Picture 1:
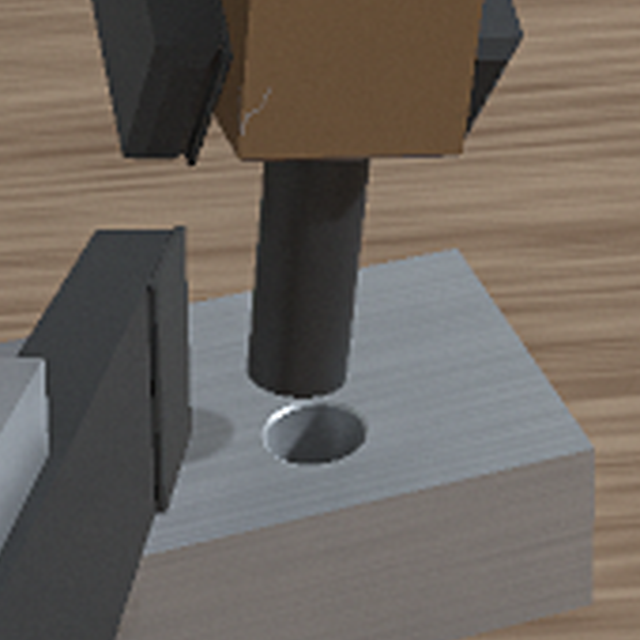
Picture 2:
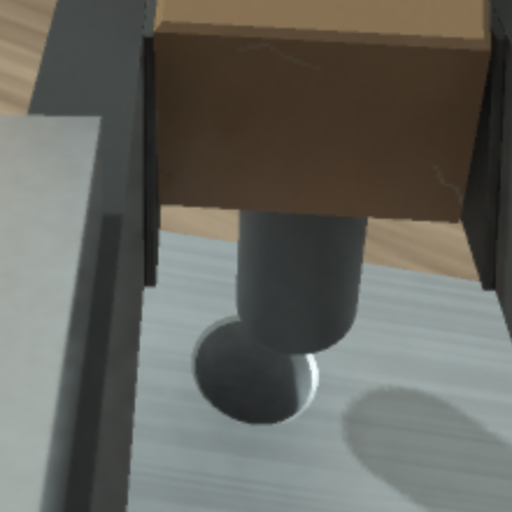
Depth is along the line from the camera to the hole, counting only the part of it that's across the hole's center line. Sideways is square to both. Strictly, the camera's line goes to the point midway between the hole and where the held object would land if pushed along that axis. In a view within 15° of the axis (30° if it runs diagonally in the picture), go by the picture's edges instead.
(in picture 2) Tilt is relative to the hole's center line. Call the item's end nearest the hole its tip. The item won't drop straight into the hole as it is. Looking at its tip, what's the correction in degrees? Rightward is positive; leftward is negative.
-9°

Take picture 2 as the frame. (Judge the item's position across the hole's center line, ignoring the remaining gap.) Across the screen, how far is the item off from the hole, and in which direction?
1.2 mm to the right

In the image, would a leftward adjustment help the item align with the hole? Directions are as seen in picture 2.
Yes

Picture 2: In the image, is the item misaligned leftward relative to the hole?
No

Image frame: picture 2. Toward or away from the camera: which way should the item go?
Toward the camera

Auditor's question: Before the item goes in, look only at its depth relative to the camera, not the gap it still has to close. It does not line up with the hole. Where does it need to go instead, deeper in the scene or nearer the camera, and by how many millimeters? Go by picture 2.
Nearer the camera, 1.9 mm

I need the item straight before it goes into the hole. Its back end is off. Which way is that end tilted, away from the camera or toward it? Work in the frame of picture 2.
Toward the camera.

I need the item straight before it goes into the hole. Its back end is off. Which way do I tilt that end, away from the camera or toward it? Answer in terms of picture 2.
Away from the camera.
